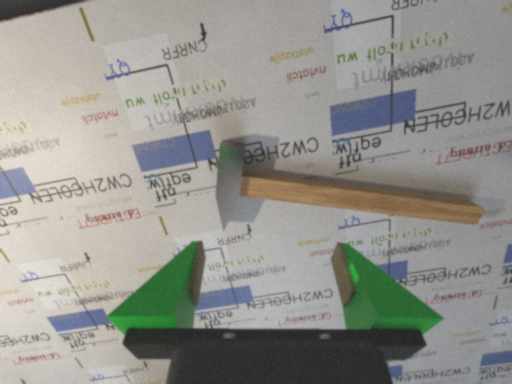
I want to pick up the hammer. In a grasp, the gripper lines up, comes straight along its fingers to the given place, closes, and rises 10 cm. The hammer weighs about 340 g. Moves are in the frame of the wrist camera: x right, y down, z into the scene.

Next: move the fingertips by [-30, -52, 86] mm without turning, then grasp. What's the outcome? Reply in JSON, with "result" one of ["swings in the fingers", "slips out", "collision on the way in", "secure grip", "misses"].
{"result": "misses"}

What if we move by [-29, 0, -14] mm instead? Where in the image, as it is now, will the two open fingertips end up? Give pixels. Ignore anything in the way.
[138, 255] and [282, 257]

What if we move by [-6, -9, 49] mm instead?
[209, 221] and [304, 222]

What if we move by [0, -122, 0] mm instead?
[204, 20] and [333, 24]

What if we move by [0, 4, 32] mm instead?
[214, 243] and [318, 245]
